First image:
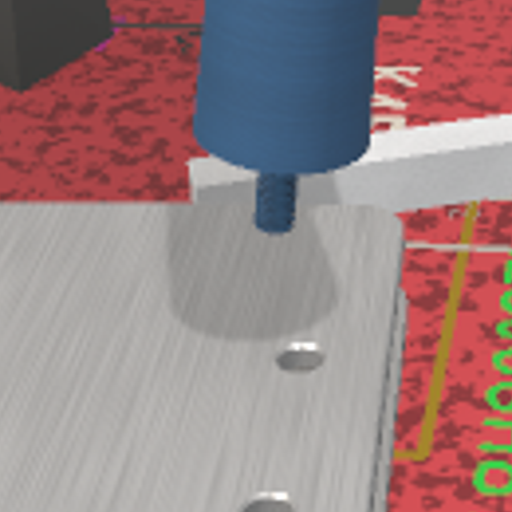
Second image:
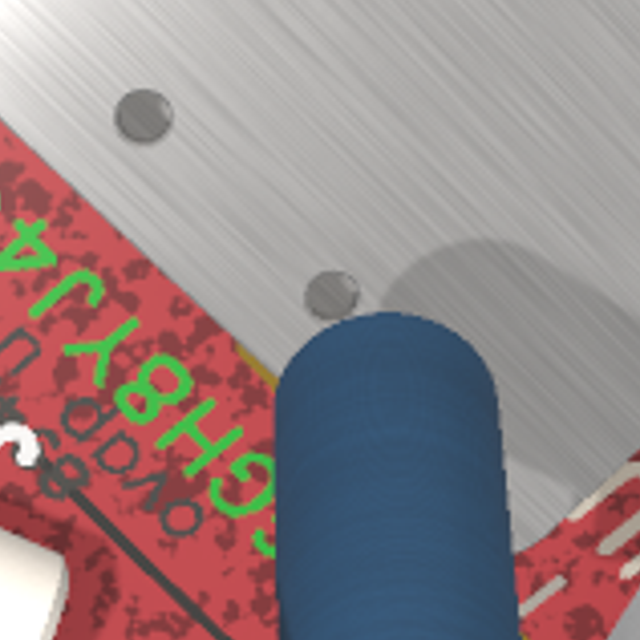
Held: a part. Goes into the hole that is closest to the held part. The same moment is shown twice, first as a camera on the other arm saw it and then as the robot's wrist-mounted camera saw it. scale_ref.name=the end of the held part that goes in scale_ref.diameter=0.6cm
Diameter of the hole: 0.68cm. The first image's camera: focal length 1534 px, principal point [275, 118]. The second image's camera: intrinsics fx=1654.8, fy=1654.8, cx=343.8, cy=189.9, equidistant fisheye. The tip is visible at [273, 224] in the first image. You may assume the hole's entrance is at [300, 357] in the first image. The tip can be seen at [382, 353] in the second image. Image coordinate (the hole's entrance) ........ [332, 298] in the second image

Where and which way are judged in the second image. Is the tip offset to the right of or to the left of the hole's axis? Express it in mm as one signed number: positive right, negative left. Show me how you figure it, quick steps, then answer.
Tip at [382, 353], hole at [332, 298]
Gap along the axis ≈ 21.2 mm
Pushed straight in, it lands at [364, 298]
Its miss has a component of 30.1 px right
Scale that way ≈ 7.6 px/mm
Offset = 30.1 / 7.6 = 4.0 mm
Answer: 4.0

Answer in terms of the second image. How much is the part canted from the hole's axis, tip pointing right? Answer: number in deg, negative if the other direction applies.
6

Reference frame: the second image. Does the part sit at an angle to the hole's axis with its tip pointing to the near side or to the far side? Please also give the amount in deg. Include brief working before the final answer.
Tip at [382, 353]
50 mm back along its center line: [396, 595]
If it were straight, that would be at [443, 540]
The difference has a component of 42.8 px to the far side
At about 9.44 px/mm, that's 42.8 / 9.44 = 4.5 mm
Its back end leans asin(4.5 / 50) = 5° that way, so its tip points to the near side
Answer: 5° to the near side

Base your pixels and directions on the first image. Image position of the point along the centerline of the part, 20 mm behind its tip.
[284, 100]

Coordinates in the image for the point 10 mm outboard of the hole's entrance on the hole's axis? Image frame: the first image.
[295, 301]

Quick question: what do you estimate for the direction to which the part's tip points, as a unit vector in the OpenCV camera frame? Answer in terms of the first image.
[-0.07, 0.90, 0.43]

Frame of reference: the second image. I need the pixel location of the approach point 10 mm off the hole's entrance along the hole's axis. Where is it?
[339, 323]

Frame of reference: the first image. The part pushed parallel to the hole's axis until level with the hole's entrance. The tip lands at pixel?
[284, 345]
